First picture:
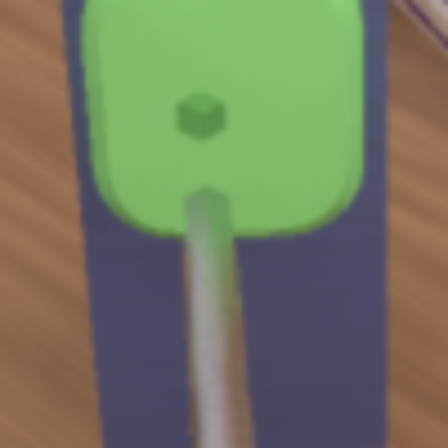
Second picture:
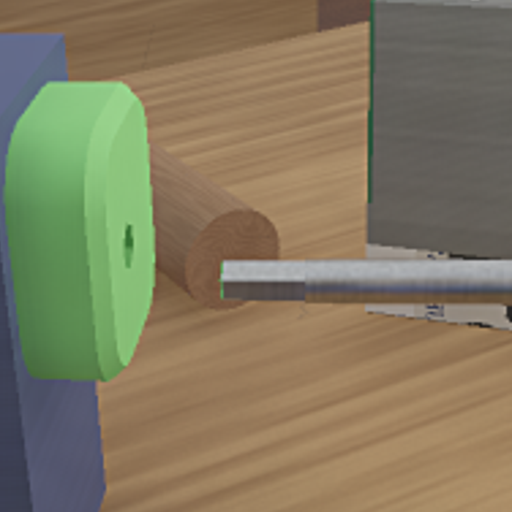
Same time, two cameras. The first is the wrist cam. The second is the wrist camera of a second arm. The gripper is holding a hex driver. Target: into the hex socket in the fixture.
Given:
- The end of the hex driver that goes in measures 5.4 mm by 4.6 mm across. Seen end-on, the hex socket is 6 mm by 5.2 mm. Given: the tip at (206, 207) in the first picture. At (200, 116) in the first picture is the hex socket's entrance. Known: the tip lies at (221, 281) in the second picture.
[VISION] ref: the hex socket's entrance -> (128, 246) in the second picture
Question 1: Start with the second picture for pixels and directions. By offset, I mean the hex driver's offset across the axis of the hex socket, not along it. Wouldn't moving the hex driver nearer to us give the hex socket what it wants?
Yes
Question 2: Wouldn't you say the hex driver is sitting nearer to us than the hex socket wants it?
No
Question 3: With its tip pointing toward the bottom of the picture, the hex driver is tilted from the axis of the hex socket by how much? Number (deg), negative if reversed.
2
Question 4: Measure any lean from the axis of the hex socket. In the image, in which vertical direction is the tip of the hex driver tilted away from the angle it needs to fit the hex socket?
Down
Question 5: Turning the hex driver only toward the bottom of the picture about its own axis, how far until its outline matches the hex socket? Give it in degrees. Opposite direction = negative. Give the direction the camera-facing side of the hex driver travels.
2
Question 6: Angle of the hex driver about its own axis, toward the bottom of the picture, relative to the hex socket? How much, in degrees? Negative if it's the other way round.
-2
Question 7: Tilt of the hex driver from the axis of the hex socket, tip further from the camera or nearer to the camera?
nearer
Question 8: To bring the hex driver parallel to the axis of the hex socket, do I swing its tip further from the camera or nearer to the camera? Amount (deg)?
further, 3 degrees
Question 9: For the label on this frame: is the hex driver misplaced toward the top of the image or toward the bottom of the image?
Bottom
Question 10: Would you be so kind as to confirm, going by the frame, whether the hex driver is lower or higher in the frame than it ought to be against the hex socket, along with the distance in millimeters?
Lower, 3.9 mm
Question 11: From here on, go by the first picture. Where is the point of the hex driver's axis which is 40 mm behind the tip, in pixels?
(222, 430)
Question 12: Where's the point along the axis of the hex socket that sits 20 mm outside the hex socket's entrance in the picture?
(195, 209)
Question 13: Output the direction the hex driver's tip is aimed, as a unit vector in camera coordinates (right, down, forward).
[-0.06, -0.58, 0.81]
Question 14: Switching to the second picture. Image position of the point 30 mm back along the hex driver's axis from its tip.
(477, 282)
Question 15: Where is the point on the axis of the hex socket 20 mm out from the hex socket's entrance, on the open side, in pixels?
(296, 250)
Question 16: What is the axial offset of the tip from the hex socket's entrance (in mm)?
10.9 mm
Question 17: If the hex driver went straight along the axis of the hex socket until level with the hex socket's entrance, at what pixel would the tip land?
(132, 278)
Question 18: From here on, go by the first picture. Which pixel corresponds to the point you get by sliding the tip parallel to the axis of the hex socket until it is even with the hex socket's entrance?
(209, 156)
